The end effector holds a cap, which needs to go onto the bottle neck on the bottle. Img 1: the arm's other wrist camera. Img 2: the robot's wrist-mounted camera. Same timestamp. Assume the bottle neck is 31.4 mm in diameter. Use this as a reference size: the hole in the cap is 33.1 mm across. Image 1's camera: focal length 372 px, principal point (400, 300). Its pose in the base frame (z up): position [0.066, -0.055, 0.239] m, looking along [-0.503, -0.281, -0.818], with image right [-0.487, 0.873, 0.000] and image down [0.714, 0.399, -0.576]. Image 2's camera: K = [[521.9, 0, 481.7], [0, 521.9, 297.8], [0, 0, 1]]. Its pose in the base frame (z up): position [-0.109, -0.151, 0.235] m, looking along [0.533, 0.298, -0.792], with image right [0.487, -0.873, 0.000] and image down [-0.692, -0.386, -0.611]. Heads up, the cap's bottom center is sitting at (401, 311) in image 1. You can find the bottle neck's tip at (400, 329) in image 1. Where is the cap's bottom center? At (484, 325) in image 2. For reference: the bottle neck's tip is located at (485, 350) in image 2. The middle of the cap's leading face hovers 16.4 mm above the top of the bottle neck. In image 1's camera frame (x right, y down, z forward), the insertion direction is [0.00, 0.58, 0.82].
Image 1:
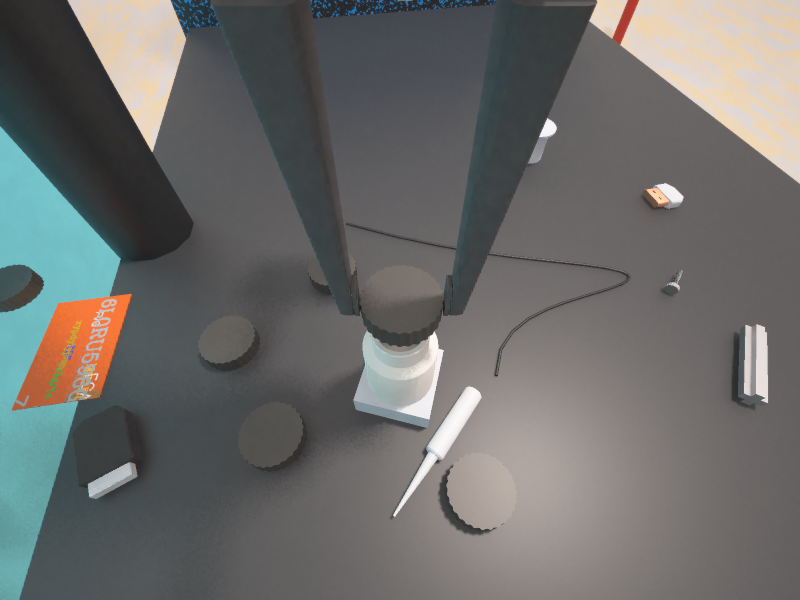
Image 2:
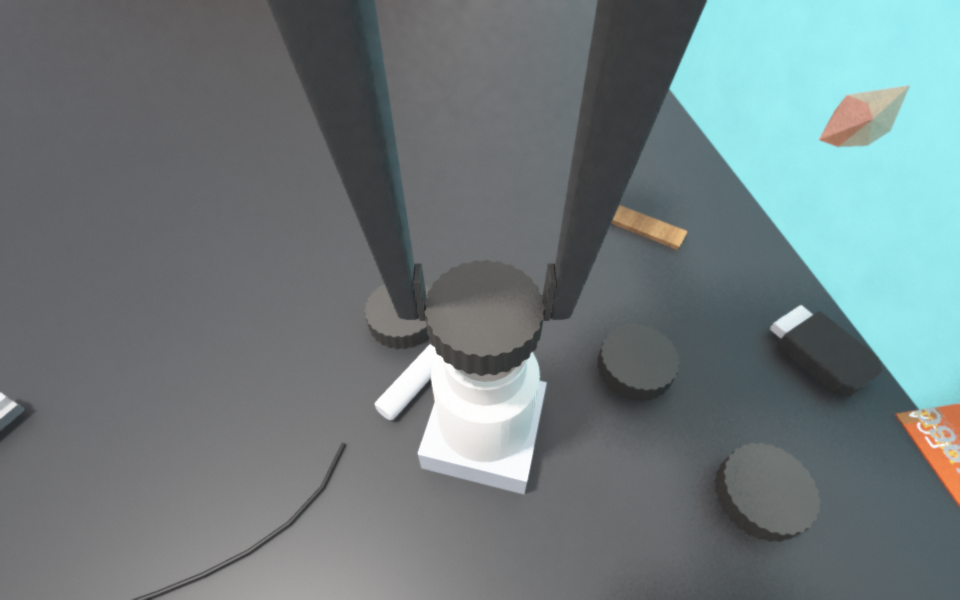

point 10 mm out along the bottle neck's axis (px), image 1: (400, 319)
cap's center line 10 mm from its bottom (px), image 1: (401, 299)
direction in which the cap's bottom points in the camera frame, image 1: [0.00, 0.58, 0.82]
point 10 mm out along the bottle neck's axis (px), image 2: (485, 335)
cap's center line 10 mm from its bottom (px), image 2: (484, 308)
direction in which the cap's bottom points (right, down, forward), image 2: [0.00, 0.61, 0.79]
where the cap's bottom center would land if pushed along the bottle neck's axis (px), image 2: (484, 351)
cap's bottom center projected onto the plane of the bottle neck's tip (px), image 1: (401, 328)
